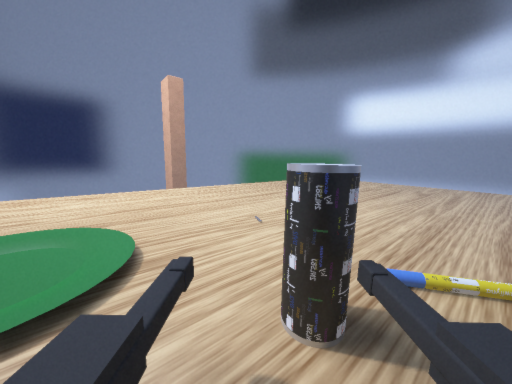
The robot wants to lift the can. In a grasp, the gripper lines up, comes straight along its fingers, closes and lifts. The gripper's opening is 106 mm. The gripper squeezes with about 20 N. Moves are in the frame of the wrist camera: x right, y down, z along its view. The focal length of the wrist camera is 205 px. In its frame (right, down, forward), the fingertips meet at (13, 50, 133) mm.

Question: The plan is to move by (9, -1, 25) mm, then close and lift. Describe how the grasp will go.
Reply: It slips out as the fingers close.

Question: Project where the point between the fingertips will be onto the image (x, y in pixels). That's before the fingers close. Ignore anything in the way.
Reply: (285, 255)
